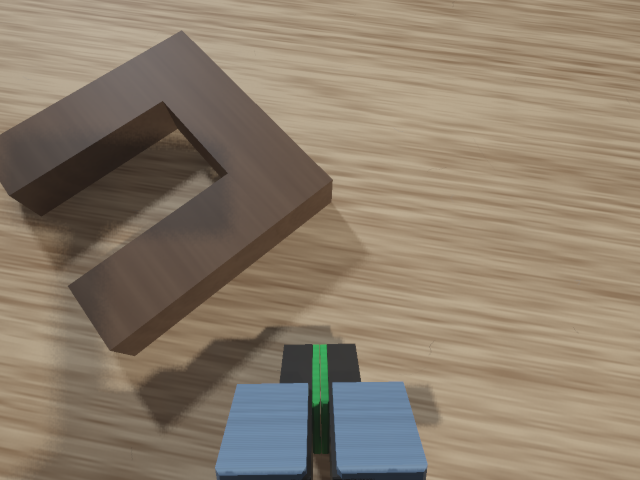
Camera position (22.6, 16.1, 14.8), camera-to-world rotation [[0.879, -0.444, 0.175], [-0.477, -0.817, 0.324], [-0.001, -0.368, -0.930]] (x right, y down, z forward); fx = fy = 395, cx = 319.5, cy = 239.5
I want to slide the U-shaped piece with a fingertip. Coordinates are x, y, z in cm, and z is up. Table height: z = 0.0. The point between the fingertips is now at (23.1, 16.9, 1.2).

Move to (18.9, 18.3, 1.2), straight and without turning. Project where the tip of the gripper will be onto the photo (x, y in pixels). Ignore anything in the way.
(186, 391)

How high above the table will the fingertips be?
1.2 cm

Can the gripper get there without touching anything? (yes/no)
yes
